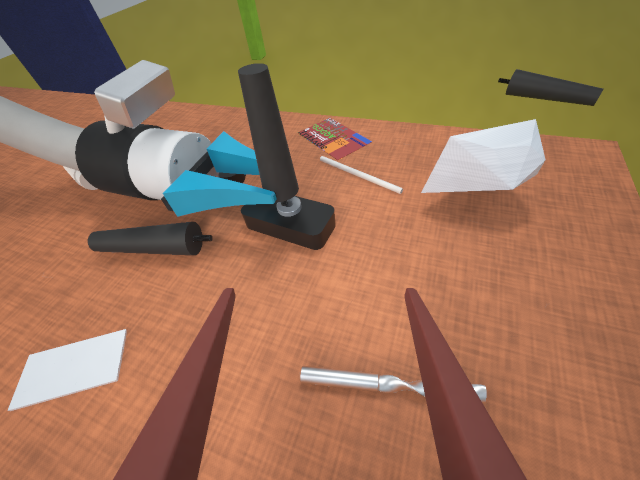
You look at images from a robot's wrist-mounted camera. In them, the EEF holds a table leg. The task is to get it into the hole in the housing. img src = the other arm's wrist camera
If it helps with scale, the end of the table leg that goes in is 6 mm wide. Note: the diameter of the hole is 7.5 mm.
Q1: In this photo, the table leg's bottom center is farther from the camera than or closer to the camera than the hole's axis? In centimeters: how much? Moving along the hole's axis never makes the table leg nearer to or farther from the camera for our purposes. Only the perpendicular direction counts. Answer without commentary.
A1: 0.19 cm closer
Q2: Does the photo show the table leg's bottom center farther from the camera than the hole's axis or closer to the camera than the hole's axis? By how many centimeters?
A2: 0.19 cm closer
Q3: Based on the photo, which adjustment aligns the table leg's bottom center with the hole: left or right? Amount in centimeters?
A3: 0.37 cm right
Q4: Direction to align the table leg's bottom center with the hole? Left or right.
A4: Right
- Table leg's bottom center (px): [284, 204]
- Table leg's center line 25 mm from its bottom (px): [279, 181]
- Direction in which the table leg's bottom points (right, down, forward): [0.09, 0.67, 0.74]
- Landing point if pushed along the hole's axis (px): [284, 206]
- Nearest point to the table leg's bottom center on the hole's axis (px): [288, 201]
